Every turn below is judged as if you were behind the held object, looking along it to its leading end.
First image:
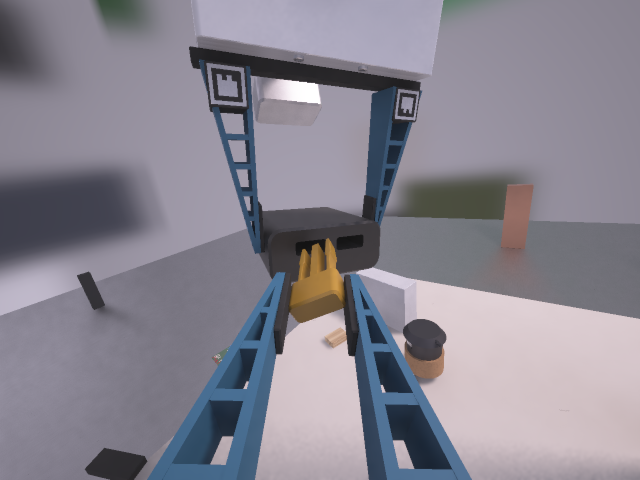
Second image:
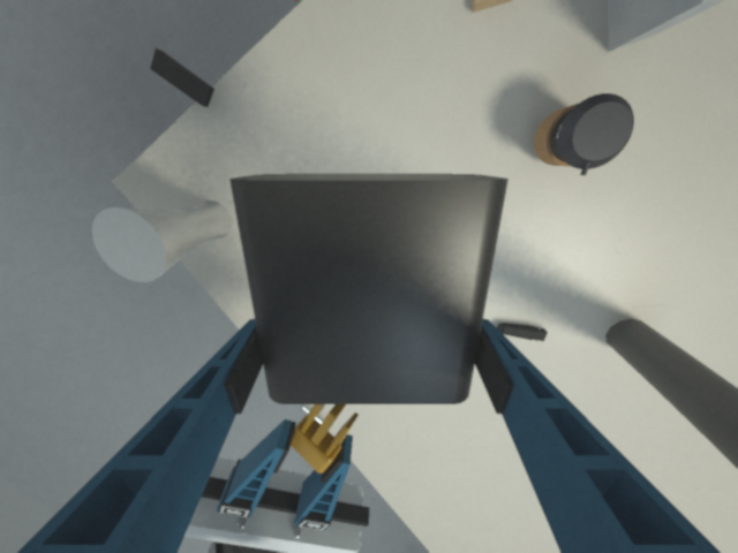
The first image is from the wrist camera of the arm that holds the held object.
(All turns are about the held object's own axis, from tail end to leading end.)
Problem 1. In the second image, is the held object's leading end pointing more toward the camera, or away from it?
toward
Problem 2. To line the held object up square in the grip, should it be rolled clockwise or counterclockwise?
clockwise
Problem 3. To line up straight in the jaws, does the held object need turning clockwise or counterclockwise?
clockwise
